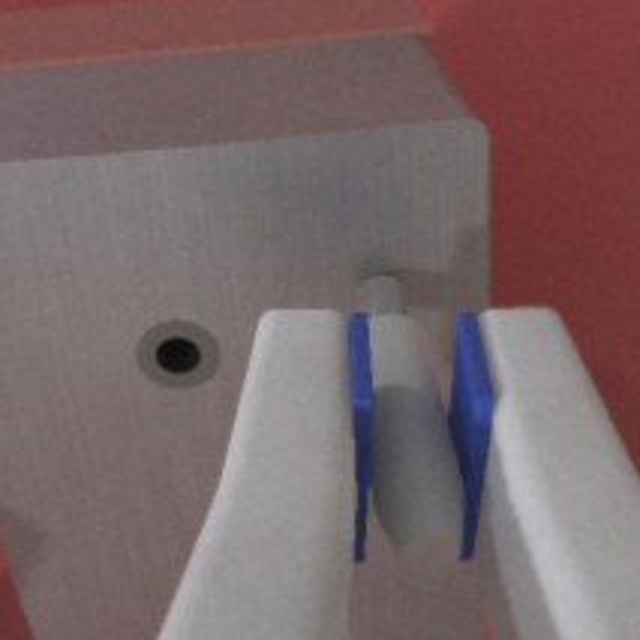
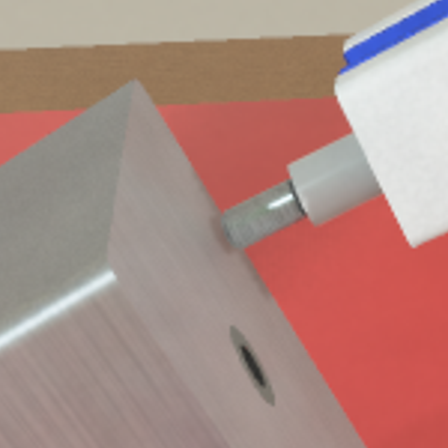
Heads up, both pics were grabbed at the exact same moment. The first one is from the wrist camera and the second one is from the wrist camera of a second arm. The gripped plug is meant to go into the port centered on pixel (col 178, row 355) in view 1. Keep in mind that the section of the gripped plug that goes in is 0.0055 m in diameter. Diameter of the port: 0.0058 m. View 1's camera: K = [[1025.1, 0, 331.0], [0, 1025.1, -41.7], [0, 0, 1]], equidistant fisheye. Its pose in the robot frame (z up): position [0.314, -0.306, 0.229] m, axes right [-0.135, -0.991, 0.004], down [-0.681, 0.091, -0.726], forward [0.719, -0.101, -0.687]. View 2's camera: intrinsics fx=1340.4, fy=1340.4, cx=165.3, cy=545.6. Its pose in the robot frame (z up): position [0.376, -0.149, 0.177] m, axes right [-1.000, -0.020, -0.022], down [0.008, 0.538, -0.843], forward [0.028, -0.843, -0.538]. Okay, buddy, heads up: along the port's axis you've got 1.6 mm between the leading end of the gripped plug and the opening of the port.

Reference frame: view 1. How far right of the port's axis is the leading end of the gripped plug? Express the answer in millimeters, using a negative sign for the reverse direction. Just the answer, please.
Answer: +25.9

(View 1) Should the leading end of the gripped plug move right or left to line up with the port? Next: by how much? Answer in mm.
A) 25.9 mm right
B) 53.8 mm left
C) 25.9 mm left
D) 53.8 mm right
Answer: C

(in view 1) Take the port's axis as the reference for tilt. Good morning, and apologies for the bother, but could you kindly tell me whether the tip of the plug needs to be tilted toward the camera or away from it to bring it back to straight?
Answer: Away

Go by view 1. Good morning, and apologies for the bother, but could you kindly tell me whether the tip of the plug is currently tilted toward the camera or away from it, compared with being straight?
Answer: Toward

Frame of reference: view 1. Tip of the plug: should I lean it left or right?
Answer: Left.

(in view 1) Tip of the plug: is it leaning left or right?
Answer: Right.

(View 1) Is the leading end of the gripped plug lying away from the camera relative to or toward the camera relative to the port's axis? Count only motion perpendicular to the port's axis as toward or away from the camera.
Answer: toward

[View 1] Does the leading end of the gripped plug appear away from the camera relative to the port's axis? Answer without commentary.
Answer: no

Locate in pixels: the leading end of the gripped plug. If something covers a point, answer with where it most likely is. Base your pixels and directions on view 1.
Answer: (380,290)

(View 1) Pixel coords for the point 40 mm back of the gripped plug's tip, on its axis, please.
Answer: (424,529)

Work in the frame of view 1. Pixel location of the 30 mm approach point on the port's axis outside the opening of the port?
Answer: (175,516)

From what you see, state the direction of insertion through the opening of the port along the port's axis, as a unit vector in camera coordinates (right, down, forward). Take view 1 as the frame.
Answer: [-0.12, -0.21, 0.97]

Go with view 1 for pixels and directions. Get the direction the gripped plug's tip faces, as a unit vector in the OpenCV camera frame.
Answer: [-0.06, -0.27, 0.96]

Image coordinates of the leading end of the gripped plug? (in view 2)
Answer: (227,233)

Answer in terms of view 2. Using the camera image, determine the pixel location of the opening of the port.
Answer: (252,365)

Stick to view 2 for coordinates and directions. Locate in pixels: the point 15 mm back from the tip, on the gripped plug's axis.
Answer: (331,181)

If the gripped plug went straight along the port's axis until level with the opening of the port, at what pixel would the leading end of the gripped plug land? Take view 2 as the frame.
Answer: (217,239)

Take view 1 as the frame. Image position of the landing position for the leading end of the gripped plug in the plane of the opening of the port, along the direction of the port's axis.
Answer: (378,284)
